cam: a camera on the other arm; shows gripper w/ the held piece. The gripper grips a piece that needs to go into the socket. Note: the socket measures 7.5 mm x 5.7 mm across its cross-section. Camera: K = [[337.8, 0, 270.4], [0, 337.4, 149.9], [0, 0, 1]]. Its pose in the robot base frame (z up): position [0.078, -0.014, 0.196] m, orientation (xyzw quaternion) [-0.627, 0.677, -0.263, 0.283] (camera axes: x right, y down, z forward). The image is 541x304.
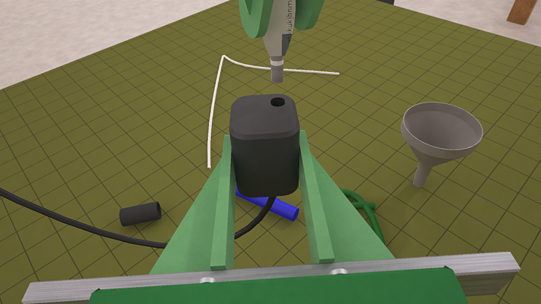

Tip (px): (277, 79)
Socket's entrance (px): (277, 101)
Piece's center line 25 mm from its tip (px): (275, 13)
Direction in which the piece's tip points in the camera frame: [0.04, 0.79, 0.61]
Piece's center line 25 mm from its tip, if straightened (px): (275, 13)
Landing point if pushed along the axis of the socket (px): (277, 97)

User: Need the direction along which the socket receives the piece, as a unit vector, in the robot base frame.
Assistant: [-0.13, 0.02, -0.99]

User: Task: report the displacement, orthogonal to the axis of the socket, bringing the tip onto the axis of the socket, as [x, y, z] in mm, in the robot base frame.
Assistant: [-3.5, 0.3, 0.4]

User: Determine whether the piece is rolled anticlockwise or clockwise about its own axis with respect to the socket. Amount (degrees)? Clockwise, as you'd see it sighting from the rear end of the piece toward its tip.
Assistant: Unclear from this view: probably between 15° clockwise and 14° anticlockwise. A closer look or another angle would help.

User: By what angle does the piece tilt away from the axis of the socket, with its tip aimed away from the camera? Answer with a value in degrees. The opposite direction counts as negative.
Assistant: 0

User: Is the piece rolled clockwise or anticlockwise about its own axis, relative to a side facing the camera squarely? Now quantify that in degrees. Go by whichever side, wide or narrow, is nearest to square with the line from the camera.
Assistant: Hard to tell from this view: somewhere between 0° and 28° anticlockwise. A closer look or another angle would help.

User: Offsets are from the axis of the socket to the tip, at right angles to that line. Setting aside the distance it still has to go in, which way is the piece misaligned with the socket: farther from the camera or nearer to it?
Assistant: Farther

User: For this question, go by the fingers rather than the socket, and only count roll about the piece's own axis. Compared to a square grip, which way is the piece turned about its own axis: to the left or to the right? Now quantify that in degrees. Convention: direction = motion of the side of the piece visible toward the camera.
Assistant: Can't tell exactly from this view: somewhere between 28° left and 0°. I'd look again from closer, or from another side.
